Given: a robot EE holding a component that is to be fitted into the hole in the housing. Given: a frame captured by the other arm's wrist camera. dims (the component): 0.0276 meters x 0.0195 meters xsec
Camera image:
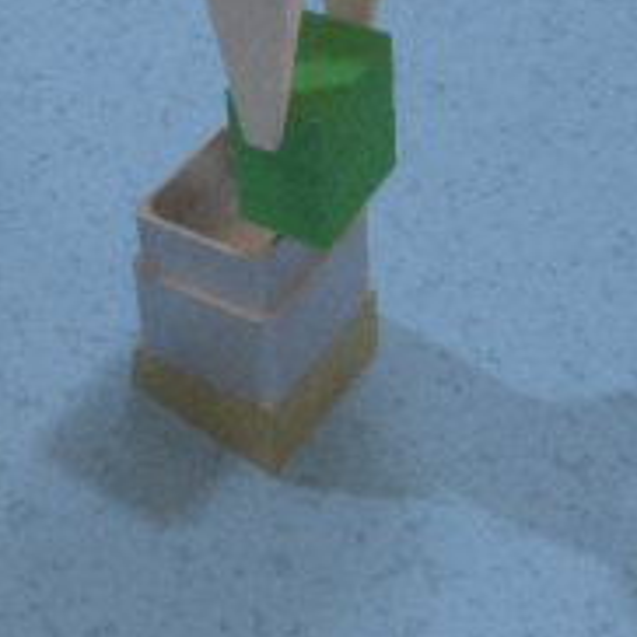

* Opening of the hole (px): x=245, y=182
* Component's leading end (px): x=318, y=190
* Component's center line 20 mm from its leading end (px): x=312, y=111
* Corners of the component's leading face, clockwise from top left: x=309, y=133, x=399, y=163, x=327, y=253, x=236, y=218
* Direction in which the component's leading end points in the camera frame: [0.20, 0.76, 0.62]
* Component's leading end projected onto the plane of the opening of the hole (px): x=318, y=208
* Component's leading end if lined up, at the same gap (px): x=244, y=165
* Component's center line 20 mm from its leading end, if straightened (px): x=314, y=109

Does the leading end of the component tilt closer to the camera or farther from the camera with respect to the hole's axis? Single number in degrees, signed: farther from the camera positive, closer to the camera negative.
+2

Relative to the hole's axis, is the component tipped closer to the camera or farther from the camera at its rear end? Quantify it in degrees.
2° closer

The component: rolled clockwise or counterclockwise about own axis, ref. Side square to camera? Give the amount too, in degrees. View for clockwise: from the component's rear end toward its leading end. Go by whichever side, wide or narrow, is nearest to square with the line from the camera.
33° clockwise

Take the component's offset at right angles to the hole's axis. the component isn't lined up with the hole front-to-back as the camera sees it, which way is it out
forward, toward the camera

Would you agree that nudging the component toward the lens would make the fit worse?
Yes
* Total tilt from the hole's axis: 2°
